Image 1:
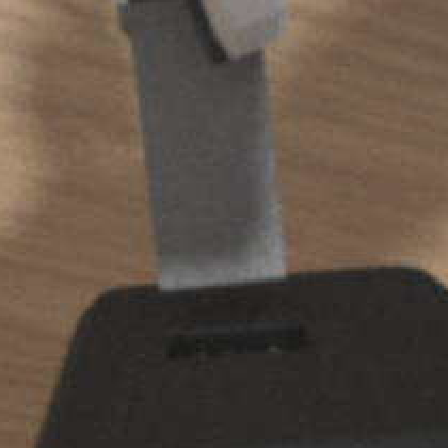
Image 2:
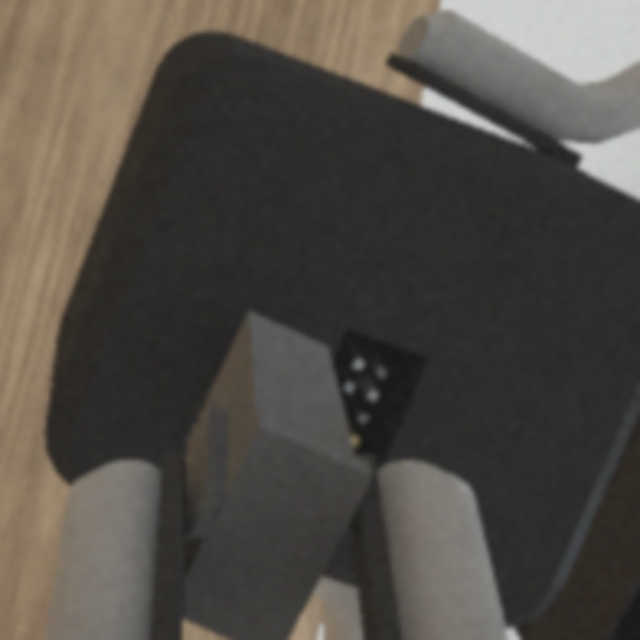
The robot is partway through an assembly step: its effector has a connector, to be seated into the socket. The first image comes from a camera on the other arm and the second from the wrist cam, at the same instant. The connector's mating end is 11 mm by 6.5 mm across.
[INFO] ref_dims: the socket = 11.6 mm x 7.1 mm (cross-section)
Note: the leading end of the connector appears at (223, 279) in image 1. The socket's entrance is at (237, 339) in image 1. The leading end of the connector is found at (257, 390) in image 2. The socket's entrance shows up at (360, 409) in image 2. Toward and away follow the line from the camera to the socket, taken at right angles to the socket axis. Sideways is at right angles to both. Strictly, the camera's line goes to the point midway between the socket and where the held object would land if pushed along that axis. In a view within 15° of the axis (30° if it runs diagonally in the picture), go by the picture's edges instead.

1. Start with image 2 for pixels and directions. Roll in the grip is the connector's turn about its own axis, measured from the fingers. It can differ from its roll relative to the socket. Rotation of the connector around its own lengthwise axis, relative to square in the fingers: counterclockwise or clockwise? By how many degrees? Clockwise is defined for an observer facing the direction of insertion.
Clockwise, 25 degrees
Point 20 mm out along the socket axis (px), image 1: (222, 90)
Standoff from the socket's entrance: 0.29 cm
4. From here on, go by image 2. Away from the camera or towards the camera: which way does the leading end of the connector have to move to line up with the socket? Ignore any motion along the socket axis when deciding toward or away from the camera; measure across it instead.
Away
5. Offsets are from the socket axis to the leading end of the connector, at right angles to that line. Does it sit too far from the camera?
No.
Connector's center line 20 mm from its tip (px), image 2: (266, 510)
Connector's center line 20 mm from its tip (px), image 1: (199, 55)
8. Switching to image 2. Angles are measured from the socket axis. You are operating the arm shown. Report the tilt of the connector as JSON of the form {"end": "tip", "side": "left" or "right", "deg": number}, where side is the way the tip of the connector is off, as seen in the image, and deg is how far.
{"end": "tip", "side": "right", "deg": 5}
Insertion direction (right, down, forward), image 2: [-0.05, -0.14, 0.99]
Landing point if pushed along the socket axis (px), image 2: (253, 377)
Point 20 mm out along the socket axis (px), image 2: (420, 526)
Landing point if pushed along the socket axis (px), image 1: (225, 309)
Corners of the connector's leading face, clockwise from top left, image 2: (249, 309), (327, 345), (265, 470), (188, 436)
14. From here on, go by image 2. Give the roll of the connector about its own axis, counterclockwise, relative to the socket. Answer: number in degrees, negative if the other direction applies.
-4
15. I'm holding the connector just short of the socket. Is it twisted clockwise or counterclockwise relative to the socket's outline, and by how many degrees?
Clockwise, 4 degrees.
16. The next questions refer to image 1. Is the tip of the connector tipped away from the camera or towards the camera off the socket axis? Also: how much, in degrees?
Towards, 4 degrees
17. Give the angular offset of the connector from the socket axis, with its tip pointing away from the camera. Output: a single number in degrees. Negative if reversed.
-4
